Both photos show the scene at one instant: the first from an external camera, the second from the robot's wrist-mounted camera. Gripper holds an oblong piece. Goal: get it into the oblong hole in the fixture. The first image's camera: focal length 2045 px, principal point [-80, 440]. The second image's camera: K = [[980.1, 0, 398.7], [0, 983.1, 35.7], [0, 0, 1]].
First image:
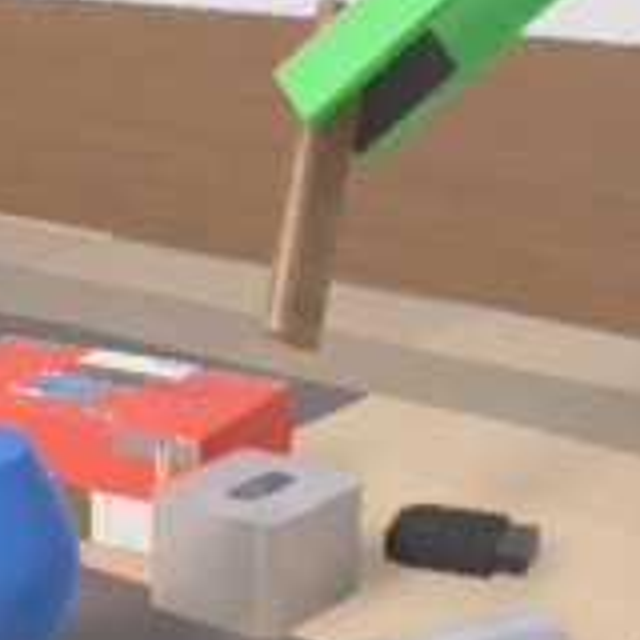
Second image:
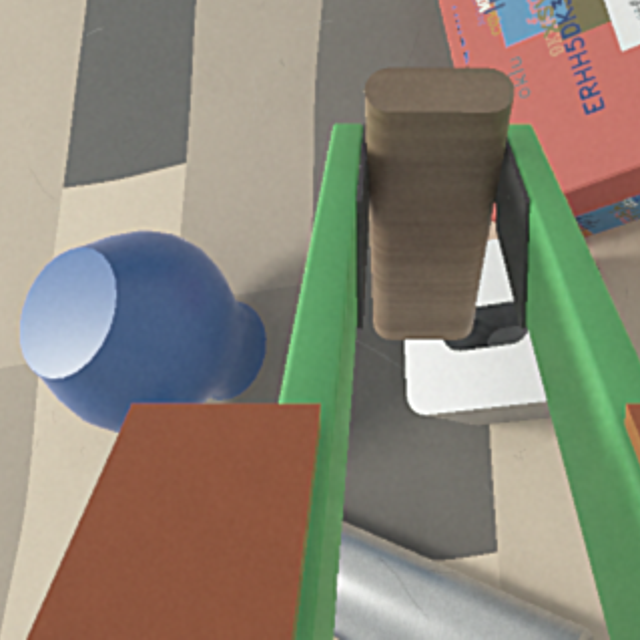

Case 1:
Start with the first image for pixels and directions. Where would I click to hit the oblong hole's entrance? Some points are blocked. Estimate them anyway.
[261, 486]
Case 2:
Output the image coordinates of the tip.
[290, 341]
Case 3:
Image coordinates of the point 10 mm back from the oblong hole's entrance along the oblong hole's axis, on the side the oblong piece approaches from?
[261, 449]
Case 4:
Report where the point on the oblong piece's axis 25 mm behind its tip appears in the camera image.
[306, 244]
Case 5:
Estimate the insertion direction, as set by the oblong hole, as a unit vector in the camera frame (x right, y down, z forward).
[0.04, 0.94, 0.33]
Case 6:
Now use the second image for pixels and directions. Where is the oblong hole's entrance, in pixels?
[484, 326]
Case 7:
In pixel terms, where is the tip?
[423, 322]
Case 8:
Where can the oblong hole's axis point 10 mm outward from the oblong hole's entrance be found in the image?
[467, 319]
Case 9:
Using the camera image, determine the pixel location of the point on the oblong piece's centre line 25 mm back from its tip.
[426, 272]
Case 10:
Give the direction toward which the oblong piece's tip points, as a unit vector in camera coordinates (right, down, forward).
[-0.01, 0.60, 0.80]
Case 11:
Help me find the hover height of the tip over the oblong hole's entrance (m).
0.0389 m
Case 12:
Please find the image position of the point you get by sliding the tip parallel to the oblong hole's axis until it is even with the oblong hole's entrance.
[496, 350]
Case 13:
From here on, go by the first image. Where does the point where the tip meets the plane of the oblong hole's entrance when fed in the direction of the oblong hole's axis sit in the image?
[286, 488]
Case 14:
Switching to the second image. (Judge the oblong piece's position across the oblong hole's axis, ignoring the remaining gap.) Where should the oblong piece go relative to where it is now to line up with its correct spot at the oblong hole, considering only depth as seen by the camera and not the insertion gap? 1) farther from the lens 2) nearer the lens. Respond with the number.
1
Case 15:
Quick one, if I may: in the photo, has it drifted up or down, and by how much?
Down, 4.0 mm
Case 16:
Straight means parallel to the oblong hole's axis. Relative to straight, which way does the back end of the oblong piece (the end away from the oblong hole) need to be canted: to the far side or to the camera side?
Far side
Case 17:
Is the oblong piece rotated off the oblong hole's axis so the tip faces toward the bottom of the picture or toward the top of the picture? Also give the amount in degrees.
down, 20°
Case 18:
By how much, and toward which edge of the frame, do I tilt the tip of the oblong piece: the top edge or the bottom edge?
20° toward the top edge
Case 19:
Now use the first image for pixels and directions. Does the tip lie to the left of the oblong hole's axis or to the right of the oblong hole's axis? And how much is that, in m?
right, 0.0064 m
